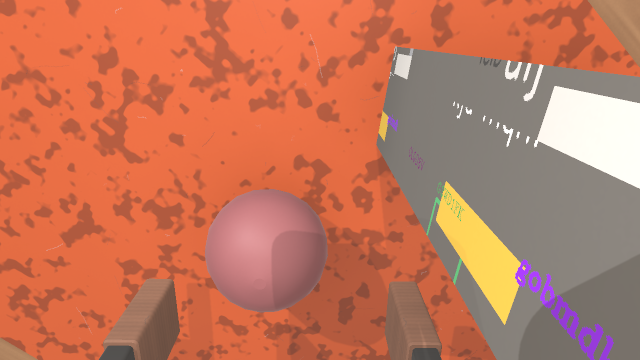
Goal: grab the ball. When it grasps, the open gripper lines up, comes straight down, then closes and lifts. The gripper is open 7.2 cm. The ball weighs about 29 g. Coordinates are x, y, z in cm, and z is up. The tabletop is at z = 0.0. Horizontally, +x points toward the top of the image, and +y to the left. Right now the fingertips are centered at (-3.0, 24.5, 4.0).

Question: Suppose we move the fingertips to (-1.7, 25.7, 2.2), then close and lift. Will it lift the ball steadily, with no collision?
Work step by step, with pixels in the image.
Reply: Open fingertips: (155, 246) and (346, 248)
Their height above the table: 2.2 cm
Way in: clear.
The fingers overlap it by 2.3 cm from their tips.
Width at the pads: 4.4 cm
Once gripped, the pads press on it head-on.
Weight: about 29 g
Center of mass: (267, 248), 0.0 cm horizontally from the middle of where it's gripped
The pads can hold that.
Answer: Yes.

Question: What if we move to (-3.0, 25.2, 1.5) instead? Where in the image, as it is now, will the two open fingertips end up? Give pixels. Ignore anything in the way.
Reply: (179, 267) and (358, 269)
